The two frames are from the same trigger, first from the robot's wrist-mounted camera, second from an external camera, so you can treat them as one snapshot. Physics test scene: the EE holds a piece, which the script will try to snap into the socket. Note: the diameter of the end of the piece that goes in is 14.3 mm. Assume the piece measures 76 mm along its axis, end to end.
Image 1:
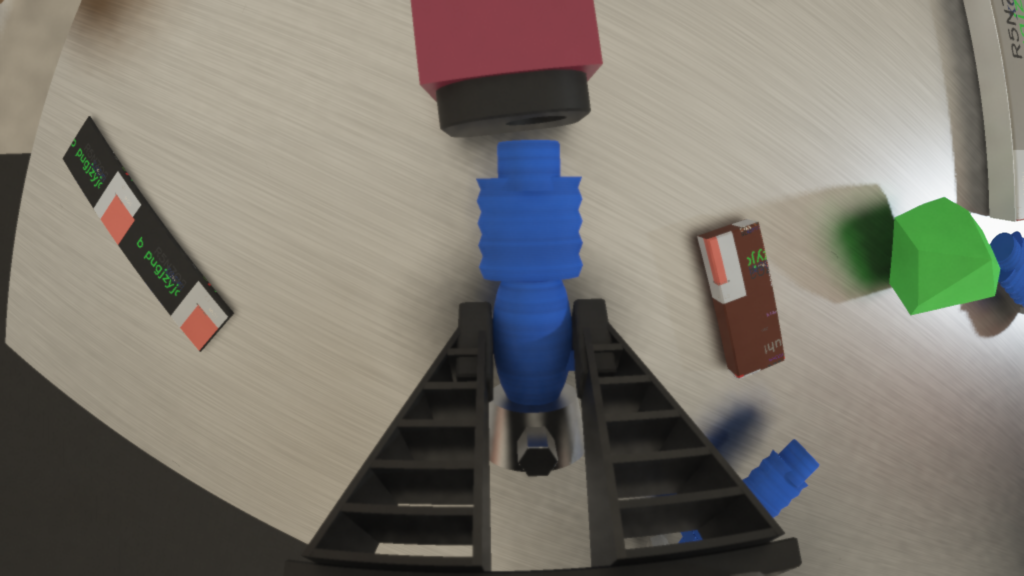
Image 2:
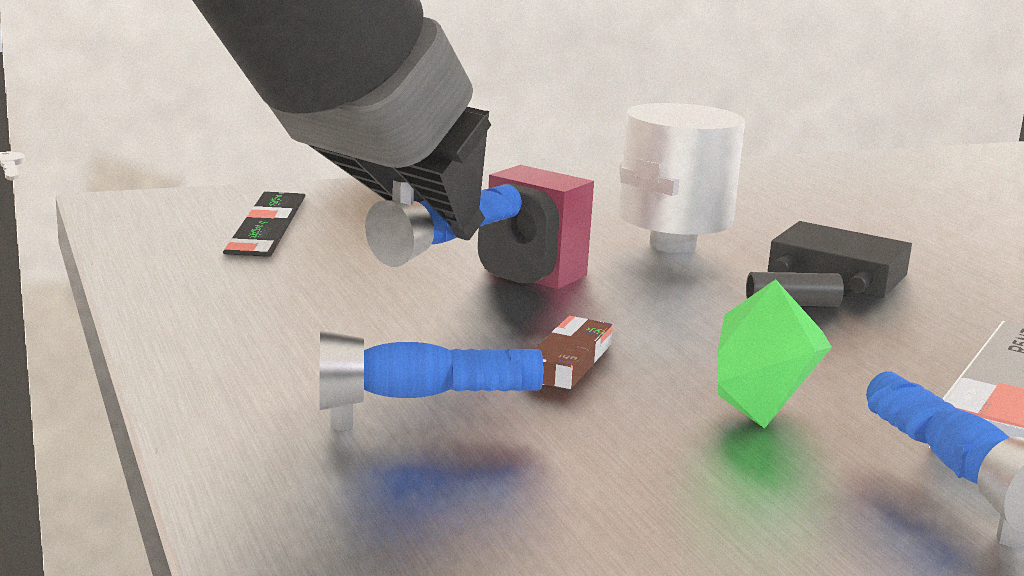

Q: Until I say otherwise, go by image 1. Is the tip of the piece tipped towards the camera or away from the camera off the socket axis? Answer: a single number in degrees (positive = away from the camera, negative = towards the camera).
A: 0.3
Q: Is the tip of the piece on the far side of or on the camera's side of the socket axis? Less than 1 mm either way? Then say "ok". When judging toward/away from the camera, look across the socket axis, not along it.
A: camera's side
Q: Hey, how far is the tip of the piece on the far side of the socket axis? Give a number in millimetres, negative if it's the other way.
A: -13.4
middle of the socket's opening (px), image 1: (536,120)
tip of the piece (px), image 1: (528,142)
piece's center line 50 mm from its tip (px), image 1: (532,352)
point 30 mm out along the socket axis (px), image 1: (549,236)
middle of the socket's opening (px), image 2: (521,227)
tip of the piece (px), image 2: (509,199)
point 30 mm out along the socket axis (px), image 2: (483,242)
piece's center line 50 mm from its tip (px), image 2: (432,221)
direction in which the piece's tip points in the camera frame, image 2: [0.64, -0.23, 0.74]
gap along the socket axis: 6.1 mm
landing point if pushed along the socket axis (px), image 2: (517,197)
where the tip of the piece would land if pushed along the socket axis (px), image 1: (525,115)
